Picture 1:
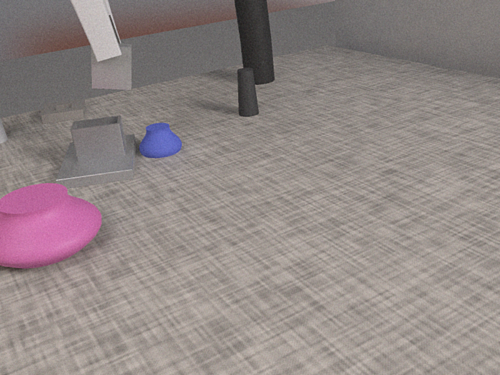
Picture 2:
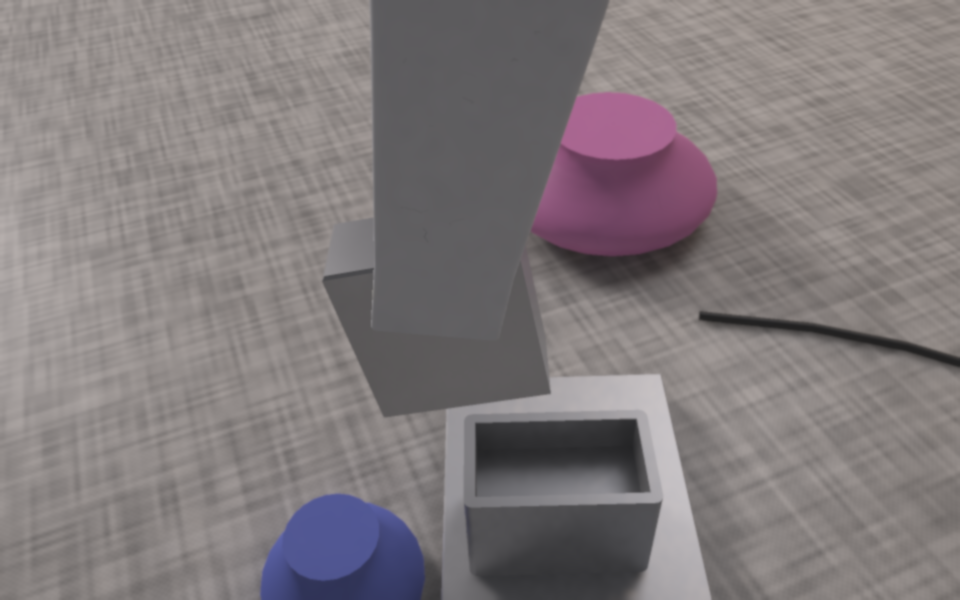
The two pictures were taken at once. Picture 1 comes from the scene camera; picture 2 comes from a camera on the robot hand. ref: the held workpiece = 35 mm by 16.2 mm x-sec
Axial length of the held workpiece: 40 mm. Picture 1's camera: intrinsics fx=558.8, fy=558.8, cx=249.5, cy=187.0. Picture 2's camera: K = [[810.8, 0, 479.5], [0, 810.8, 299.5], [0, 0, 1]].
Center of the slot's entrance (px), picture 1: (96,122)
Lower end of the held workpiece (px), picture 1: (112,87)
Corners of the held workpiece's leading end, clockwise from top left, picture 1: (94,84), (130,86), (130,90), (92,88)
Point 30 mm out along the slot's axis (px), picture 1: (89,91)
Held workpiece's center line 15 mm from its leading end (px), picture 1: (111,71)
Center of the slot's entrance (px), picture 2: (559,456)
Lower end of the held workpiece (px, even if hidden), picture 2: (467,378)
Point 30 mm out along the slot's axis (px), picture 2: (563,372)
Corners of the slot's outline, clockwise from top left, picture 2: (474,422), (636,418), (650,492), (475,497)
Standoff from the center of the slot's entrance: 30.9 mm
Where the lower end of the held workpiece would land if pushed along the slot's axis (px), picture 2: (472,464)
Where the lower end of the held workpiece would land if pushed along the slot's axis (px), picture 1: (118,119)
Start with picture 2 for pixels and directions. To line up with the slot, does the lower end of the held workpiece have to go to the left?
No
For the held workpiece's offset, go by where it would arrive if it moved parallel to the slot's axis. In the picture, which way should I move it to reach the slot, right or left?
right
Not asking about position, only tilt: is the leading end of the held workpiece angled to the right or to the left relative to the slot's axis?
Right
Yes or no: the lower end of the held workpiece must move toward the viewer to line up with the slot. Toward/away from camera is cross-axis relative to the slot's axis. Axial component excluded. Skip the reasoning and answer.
No
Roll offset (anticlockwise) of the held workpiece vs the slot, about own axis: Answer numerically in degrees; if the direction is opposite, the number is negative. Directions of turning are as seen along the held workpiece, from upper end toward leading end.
0
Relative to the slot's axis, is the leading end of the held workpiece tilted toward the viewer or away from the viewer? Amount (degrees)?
0°
